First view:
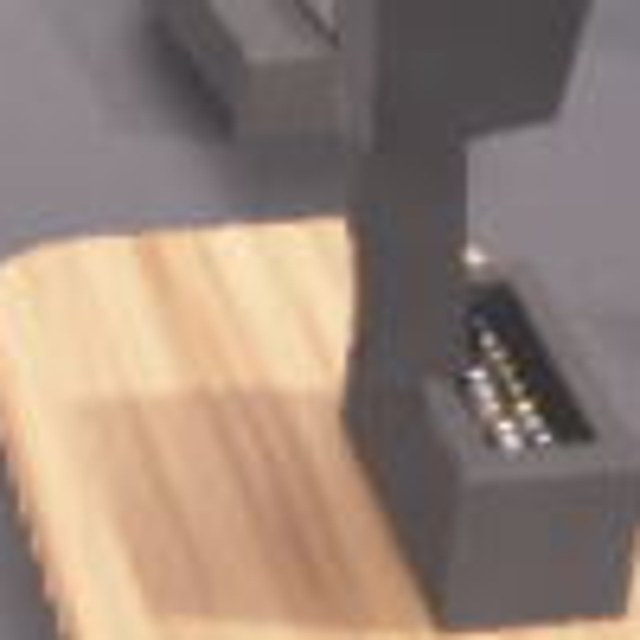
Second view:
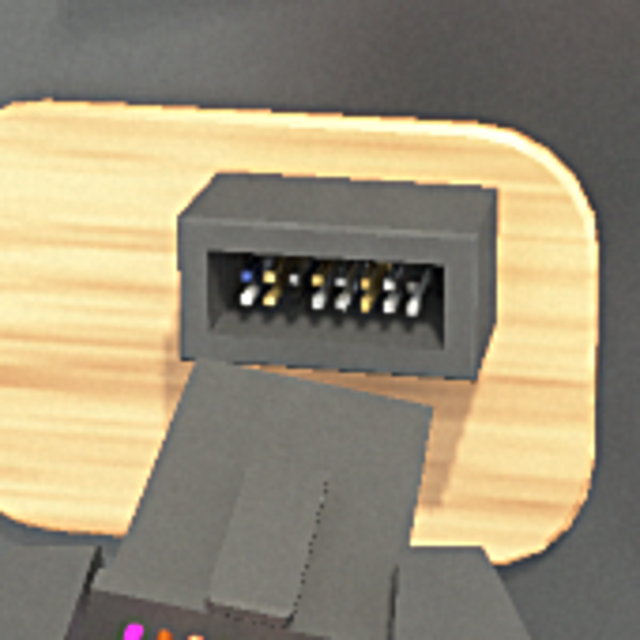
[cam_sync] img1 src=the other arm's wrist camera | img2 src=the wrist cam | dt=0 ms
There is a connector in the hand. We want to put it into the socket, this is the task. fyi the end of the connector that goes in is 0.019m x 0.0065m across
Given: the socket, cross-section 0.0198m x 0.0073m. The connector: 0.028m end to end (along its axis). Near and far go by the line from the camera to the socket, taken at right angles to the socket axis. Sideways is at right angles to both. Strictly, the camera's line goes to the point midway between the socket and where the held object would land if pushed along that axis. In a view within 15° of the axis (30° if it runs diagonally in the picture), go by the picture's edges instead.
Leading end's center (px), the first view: (404, 290)
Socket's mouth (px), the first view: (498, 361)
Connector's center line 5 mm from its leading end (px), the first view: (402, 226)
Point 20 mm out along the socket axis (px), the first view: (536, 84)
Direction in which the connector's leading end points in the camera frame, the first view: [0.11, 0.70, 0.70]
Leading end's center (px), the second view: (309, 414)
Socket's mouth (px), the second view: (324, 300)
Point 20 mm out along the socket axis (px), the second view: (260, 407)
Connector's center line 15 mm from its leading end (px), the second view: (275, 534)
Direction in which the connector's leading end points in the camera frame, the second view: [0.07, -0.28, 0.96]
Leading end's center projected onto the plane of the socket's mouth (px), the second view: (326, 381)
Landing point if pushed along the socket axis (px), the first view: (394, 371)
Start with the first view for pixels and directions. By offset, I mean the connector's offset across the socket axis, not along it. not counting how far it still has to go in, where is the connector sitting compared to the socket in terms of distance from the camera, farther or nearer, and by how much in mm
nearer, 2.5 mm
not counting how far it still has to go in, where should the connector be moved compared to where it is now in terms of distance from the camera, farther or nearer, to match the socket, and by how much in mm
farther, 2.5 mm
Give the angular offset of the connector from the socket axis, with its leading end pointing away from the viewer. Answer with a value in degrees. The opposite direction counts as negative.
7
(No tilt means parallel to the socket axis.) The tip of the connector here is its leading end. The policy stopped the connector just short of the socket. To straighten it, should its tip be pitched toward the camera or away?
Its tip should be pitched toward the camera.
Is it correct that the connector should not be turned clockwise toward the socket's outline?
Yes
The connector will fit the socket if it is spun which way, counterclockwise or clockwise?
counterclockwise
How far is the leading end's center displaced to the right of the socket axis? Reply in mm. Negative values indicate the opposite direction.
-6.5
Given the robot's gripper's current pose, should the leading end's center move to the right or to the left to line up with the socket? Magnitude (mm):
6.5 mm right
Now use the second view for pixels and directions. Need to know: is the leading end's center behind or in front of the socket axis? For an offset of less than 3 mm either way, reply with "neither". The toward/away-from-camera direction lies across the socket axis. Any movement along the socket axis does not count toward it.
Behind
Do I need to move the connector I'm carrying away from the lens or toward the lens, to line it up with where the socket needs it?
I need to move it toward the lens.
